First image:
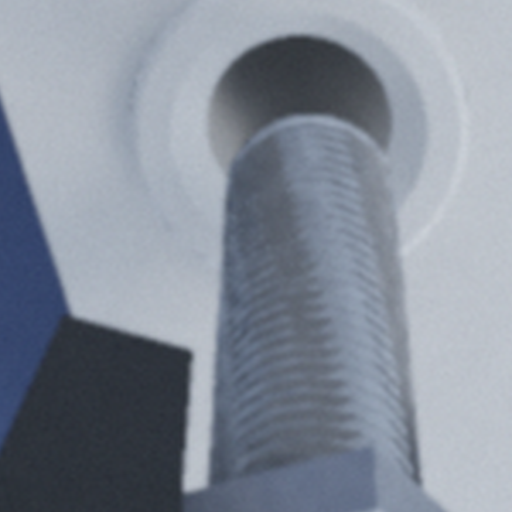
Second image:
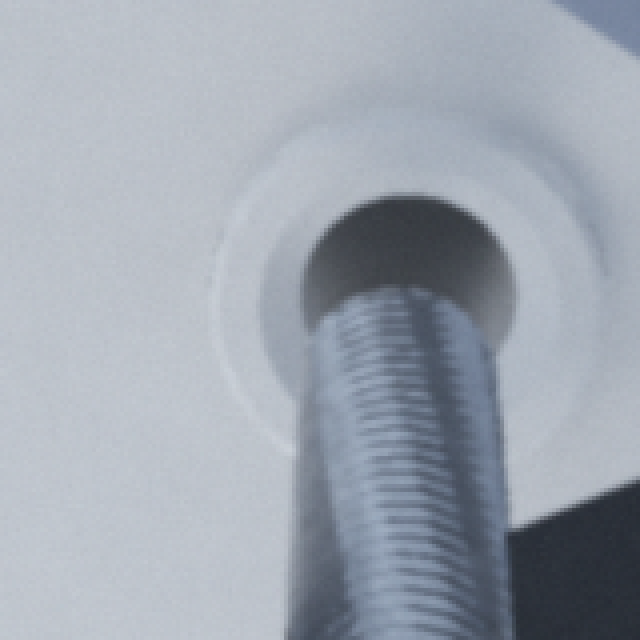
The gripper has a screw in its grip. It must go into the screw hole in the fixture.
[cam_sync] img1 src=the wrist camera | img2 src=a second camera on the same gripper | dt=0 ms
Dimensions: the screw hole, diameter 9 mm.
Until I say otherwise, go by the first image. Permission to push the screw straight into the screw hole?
Yes. It's lined up and straight, so slide it straight in.
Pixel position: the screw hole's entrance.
(299, 134)
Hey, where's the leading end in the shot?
(309, 193)
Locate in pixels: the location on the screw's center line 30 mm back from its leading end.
(314, 487)
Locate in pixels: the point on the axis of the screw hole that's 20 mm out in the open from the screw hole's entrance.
(300, 297)
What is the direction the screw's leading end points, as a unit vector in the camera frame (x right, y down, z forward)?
[-0.02, -0.41, 0.91]
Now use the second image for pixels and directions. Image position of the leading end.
(398, 379)
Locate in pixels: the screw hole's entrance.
(408, 311)
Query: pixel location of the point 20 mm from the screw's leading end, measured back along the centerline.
(401, 593)
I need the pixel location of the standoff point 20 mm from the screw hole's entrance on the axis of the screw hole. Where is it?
(413, 503)
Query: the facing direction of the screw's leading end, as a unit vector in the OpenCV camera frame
[-0.01, -0.41, 0.91]
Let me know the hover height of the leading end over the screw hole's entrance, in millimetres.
7.3 mm
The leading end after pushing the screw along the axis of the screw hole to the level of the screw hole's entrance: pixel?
(397, 315)
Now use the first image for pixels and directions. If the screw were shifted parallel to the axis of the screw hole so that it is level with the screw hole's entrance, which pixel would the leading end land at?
(309, 138)
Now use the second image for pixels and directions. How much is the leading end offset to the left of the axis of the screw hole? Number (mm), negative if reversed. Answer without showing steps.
0.5
